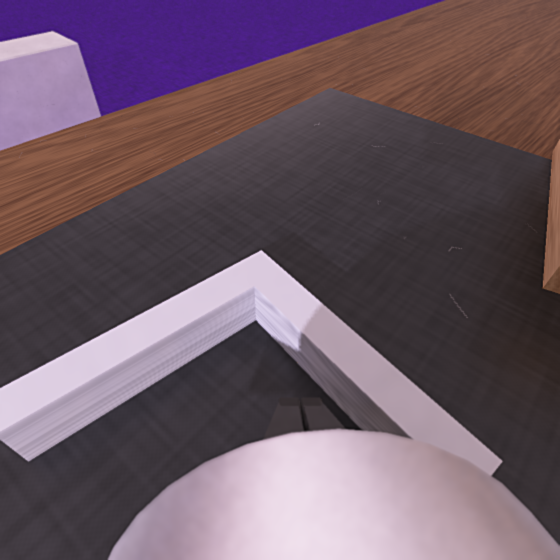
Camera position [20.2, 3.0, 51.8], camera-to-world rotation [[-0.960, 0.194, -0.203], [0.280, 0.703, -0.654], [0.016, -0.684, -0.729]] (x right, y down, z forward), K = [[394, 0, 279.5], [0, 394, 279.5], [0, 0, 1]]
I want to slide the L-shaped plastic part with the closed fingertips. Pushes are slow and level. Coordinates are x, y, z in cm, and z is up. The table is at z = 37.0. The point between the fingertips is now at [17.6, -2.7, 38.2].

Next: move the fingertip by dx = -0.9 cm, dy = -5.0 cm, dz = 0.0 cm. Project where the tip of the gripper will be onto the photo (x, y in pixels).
[282, 304]

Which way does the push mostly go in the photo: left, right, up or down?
up

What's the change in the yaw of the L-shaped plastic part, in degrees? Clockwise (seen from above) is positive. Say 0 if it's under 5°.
-16

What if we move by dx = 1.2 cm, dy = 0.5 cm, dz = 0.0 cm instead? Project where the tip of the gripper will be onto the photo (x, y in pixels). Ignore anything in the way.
[271, 434]
